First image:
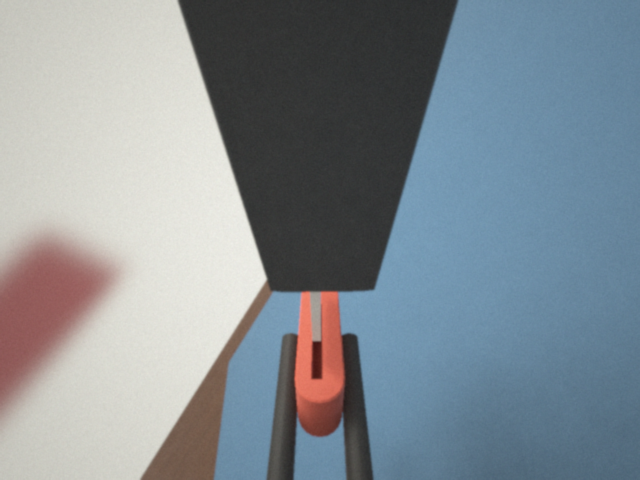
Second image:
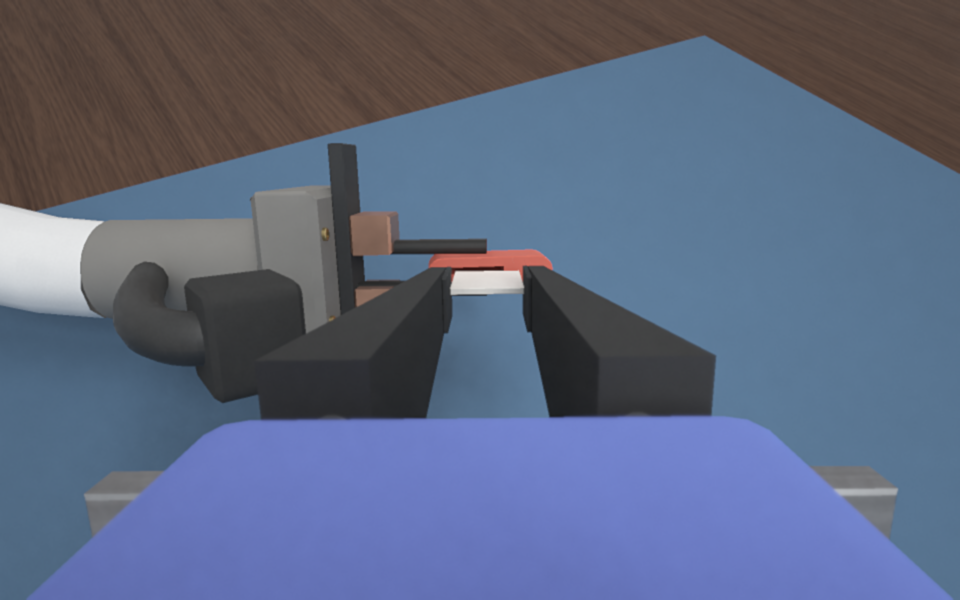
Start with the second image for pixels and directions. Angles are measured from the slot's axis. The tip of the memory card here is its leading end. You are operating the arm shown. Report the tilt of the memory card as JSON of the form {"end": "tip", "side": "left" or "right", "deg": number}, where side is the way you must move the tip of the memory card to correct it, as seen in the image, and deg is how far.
{"end": "tip", "side": "left", "deg": 6}

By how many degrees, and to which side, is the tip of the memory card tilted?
6° to the right

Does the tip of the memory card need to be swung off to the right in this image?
No.

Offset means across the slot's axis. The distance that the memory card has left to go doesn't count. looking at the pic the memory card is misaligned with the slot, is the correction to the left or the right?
to the left

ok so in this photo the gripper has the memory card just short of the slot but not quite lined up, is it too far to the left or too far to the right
too far to the right
